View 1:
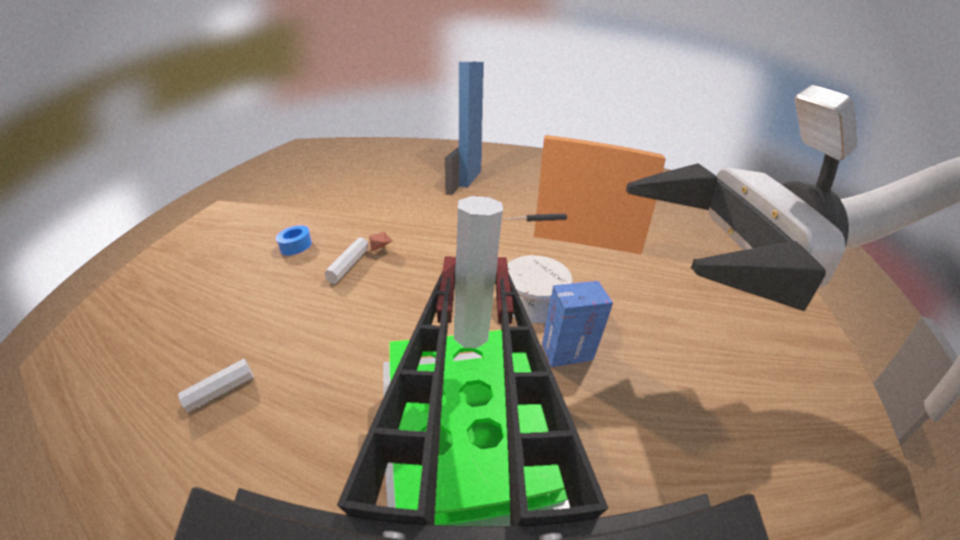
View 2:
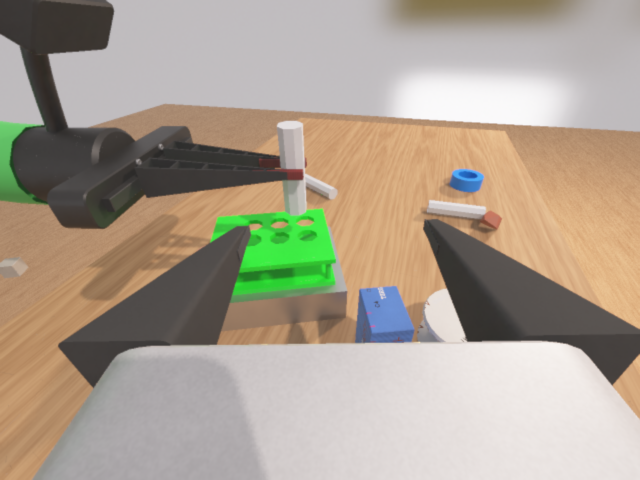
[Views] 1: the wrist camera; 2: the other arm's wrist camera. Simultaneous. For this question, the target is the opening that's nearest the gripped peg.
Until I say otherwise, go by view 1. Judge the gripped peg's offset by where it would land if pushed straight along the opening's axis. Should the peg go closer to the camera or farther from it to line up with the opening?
Farther
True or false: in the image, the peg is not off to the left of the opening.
True
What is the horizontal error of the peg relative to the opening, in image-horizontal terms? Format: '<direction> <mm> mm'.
right 1 mm
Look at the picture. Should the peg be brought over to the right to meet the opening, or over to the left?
left
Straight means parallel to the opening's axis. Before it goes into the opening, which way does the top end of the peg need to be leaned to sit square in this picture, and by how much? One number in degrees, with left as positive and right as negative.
3°
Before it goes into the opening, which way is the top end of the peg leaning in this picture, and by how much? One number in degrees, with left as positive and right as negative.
-3°
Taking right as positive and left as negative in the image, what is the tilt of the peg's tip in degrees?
-3°
